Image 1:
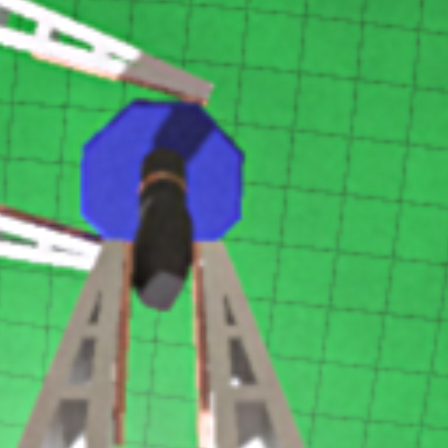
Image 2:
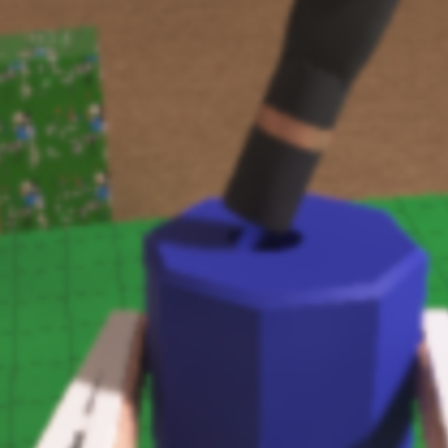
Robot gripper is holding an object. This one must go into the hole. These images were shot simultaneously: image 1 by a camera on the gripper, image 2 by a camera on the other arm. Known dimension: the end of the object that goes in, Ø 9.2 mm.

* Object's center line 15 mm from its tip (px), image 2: (302, 102)
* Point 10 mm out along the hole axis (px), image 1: (164, 177)
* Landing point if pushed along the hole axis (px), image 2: (254, 238)
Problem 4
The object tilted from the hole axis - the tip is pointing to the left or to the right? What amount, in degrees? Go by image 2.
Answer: 22° left
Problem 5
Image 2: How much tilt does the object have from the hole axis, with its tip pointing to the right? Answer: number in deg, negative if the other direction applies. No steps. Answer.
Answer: -22
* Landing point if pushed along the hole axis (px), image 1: (163, 165)
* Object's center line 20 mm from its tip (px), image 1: (162, 218)
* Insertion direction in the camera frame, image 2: [-0.02, 0.88, 0.48]
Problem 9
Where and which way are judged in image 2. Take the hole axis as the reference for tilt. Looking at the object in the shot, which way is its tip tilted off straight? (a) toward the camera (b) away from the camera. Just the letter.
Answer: a
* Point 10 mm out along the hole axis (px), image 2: (266, 159)
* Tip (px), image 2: (254, 215)
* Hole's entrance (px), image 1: (163, 172)
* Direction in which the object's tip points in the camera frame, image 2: [-0.38, 0.85, 0.35]
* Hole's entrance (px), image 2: (265, 237)
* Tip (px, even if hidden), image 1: (163, 167)
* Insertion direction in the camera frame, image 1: [-0.02, -0.19, 0.98]
